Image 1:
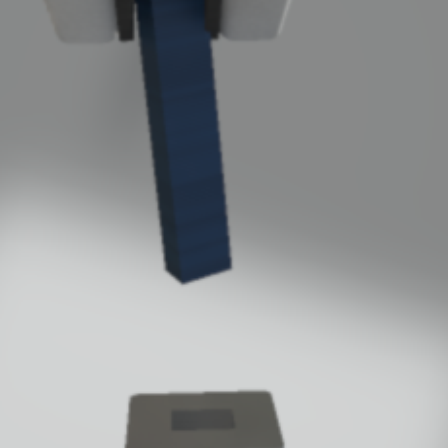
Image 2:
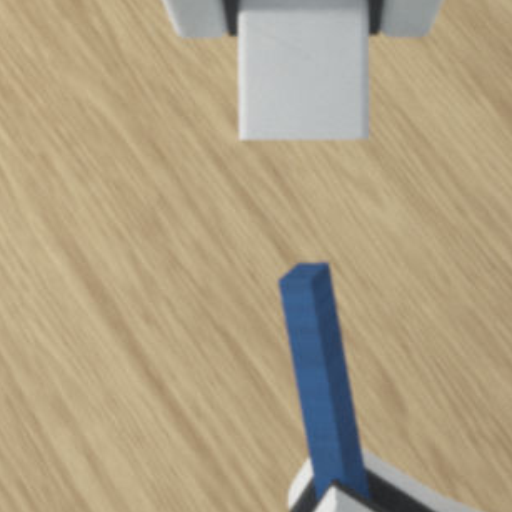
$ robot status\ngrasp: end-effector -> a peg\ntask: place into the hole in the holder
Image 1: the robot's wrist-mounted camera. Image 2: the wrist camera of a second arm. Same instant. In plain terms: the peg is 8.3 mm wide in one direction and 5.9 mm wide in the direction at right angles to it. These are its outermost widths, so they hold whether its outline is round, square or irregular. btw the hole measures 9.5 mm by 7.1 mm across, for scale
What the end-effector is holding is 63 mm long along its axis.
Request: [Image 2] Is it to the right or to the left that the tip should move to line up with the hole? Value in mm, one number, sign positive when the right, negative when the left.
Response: 0

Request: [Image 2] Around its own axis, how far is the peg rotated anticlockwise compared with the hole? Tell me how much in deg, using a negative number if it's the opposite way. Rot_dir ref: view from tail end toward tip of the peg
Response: 24.7

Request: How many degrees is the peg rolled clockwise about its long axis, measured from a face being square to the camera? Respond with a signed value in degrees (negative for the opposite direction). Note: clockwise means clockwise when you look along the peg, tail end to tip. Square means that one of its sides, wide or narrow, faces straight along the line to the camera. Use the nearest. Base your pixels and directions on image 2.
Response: -27.5

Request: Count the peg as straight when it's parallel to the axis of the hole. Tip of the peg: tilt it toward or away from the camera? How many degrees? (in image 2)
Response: Away, 4.7°

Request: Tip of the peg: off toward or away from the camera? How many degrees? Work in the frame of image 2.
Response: Toward, 4.7°

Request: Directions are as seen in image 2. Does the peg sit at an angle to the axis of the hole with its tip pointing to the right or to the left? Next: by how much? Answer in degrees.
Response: 9.4° left

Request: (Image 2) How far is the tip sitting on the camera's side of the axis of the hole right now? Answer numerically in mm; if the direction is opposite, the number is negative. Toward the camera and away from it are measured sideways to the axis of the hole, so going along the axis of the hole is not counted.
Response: 0
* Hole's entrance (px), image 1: [202, 419]
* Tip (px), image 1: [198, 269]
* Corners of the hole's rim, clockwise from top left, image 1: [171, 410], [232, 408], [235, 428], [171, 430]
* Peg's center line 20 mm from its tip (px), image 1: [185, 143]
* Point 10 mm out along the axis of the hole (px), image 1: [201, 355]
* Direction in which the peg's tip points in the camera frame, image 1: [0.09, 0.96, 0.28]
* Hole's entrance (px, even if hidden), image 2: [304, 133]
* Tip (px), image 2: [303, 270]
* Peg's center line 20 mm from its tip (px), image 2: [323, 383]
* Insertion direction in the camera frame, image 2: [-0.01, -1.00, -0.01]
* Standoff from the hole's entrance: 23 mm
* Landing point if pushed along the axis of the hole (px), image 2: [302, 133]
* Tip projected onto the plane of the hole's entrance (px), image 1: [201, 418]
